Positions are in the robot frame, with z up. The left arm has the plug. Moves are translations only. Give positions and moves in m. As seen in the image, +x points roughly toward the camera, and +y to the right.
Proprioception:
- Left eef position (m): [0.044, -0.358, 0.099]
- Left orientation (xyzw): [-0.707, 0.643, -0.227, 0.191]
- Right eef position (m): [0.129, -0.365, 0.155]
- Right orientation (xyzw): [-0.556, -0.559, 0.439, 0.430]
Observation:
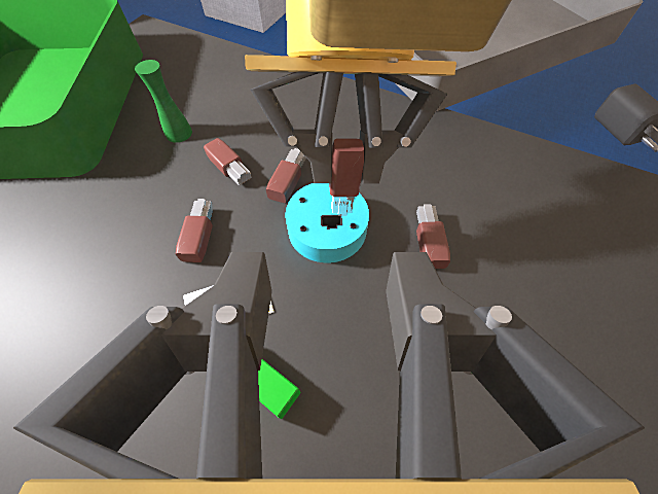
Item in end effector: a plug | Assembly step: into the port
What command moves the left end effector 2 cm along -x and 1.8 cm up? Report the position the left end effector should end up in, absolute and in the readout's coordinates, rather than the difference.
[0.024, -0.358, 0.117]

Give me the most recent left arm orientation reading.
[-0.707, 0.643, -0.227, 0.191]

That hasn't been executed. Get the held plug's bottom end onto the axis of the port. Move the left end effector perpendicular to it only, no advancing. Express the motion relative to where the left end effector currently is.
[-0.004, -0.006, 0.000]
